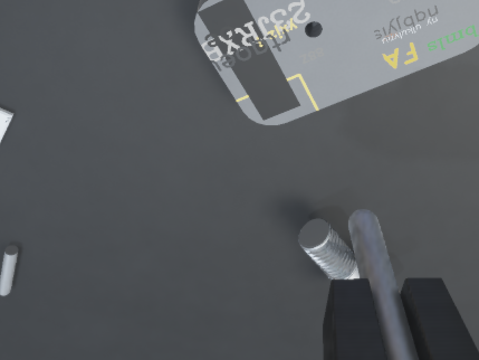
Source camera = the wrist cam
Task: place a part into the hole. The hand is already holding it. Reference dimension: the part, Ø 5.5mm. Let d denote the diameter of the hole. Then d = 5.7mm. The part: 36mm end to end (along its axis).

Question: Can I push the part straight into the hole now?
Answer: Yes. It's lined up and straight, so guide it straight in.
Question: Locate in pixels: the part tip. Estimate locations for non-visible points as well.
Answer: x=360, y=212
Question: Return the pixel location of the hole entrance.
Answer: x=313, y=29
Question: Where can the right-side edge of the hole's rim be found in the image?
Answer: x=322, y=27
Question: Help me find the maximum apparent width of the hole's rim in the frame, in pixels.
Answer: 18 px
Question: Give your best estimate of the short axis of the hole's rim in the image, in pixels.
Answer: 16 px
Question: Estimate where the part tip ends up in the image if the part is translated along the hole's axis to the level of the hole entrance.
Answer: x=313, y=29
